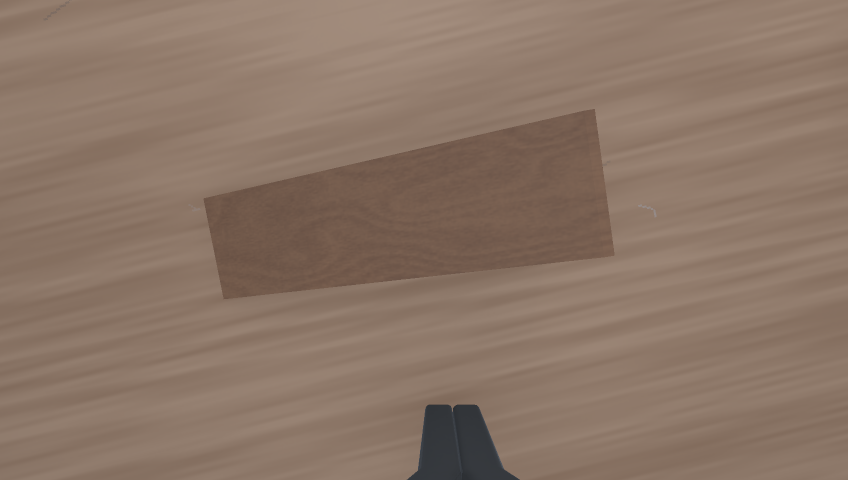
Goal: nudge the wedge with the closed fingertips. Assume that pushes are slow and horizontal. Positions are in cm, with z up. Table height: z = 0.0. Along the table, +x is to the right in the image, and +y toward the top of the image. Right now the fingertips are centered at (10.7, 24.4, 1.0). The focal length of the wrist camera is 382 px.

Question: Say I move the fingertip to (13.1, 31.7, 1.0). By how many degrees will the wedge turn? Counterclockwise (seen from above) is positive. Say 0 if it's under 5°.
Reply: 37

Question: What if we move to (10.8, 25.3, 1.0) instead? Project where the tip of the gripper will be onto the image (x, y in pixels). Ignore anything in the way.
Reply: (452, 402)
